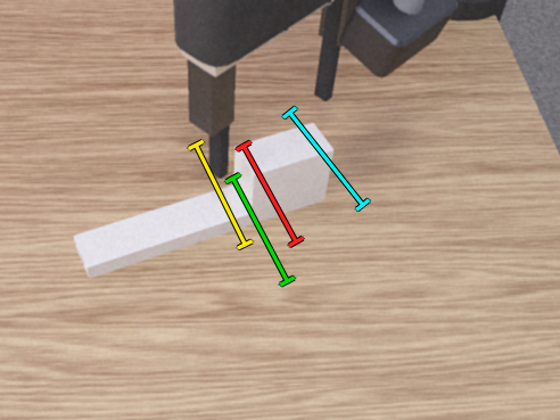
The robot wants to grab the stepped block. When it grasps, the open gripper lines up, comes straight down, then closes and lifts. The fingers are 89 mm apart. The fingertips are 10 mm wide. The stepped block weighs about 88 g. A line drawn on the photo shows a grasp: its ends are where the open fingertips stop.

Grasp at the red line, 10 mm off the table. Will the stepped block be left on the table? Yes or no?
No
